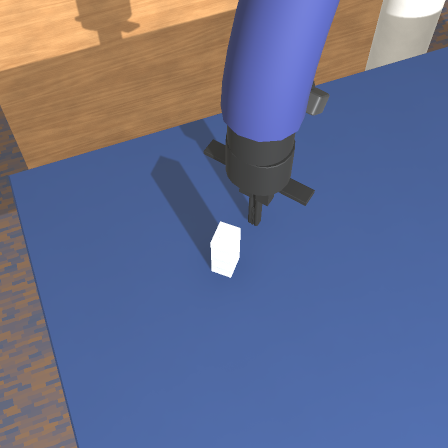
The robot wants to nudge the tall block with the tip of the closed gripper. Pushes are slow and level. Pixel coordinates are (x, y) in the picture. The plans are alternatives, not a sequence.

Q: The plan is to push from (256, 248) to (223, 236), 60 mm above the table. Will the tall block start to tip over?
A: Yes.

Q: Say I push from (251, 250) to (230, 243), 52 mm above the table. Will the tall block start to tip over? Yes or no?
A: Yes
